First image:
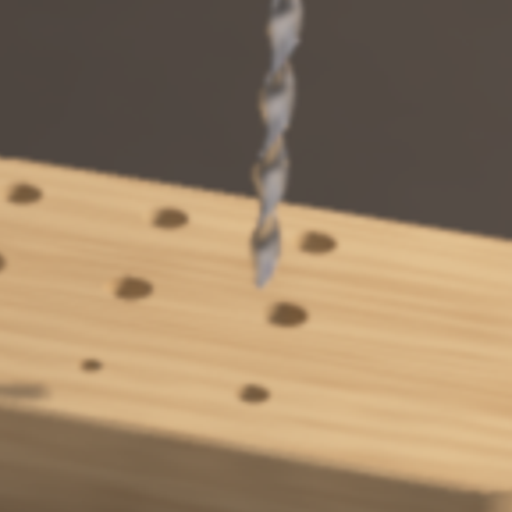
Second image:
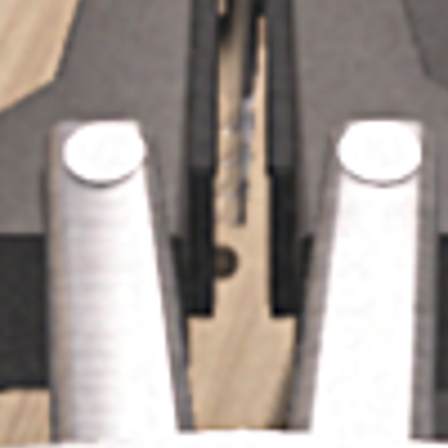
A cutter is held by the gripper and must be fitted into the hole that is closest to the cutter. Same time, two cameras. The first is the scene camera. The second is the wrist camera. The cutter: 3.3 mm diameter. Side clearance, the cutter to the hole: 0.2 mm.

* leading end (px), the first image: (261, 281)
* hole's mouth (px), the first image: (252, 393)
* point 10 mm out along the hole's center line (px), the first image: (259, 308)
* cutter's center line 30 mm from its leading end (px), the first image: (284, 5)
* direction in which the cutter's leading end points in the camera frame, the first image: [-0.06, 0.86, 0.50]
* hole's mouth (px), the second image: (221, 262)
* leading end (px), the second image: (230, 219)
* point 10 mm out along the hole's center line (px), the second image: (220, 229)
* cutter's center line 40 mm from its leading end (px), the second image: (240, 51)
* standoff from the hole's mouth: 13.7 mm
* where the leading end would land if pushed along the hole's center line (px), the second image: (231, 265)
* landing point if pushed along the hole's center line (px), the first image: (250, 399)
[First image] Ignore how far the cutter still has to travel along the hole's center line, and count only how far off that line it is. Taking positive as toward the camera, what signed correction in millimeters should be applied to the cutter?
-1.1 mm
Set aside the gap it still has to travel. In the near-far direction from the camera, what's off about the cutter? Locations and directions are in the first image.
It's too near the camera.
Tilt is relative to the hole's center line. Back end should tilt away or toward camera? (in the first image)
away
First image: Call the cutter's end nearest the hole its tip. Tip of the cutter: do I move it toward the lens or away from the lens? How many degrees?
Toward the lens, 2°
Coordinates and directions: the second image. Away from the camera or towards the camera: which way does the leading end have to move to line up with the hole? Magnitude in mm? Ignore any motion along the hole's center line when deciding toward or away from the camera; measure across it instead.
away, 0.3 mm
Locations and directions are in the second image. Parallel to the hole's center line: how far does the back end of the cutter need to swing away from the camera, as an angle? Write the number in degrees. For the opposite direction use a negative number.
1
